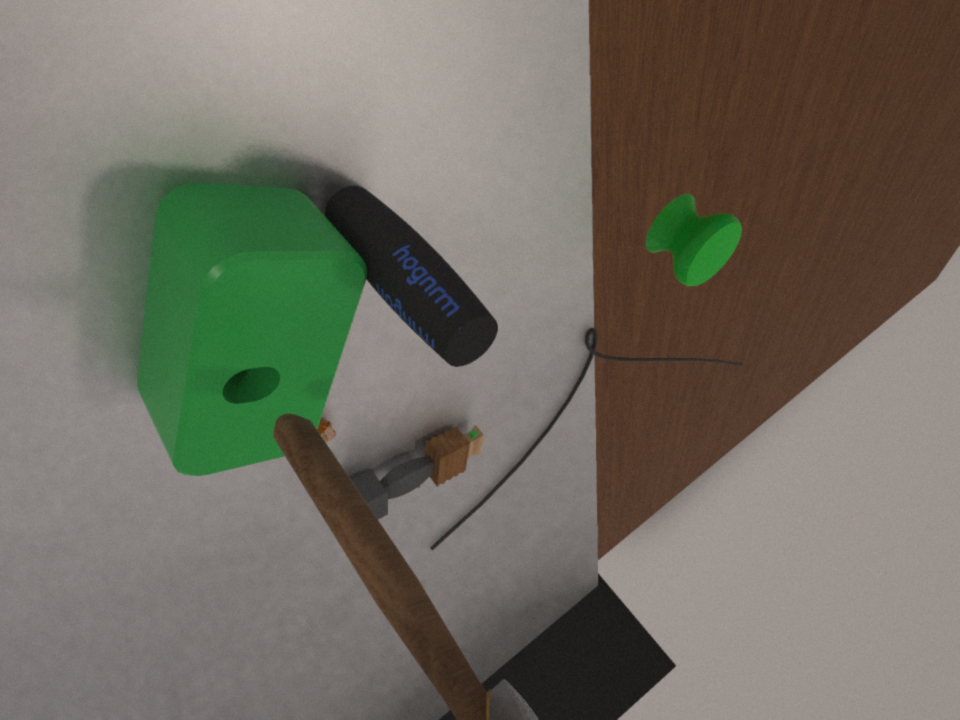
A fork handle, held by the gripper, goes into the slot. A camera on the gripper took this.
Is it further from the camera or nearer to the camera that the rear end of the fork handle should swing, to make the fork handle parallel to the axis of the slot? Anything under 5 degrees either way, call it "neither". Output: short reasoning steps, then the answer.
If it were straight, the fork handle would be seen about 53° from end-on
It's seen about 52° from end-on
Its rear end leans 53 - 52 = 1° nearer to the camera, so its leading end points further from the camera
Answer: neither

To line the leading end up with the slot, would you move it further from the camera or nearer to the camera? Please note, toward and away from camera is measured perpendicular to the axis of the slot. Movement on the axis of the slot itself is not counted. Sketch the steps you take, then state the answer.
Leading end at (287, 420), slot at (252, 385)
Gap along the axis ≈ 17.2 mm
Pushed straight in, it lands at (262, 381)
Its miss has a component of 1.6 px further from the camera
Scale that way ≈ 2.22 px/mm
Offset = 1.6 / 2.22 = 0.7 mm
Answer: nearer

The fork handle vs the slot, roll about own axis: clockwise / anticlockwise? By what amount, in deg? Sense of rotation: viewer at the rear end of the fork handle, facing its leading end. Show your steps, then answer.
Across its leading end, its midline runs from (282, 427) to (291, 413)
Matched to the slot, that would run from (285, 427) to (288, 414)
So it's rolled about 21° clockwise
Answer: clockwise, 21 degrees

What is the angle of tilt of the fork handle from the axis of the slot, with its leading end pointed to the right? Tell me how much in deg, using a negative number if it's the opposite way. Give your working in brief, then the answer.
Leading end at (287, 420)
50 mm back along its center line: (375, 557)
If it were straight, that would be at (374, 560)
The difference has a component of 2.3 px to the right
At about 4.29 px/mm, that's 2.3 / 4.29 = 0.5 mm
Its rear end leans asin(0.5 / 50) = 1° that way, so its leading end points to the left
Answer: -1
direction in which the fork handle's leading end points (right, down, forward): [-0.59, -0.62, 0.52]
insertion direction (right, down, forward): [-0.58, -0.63, 0.51]
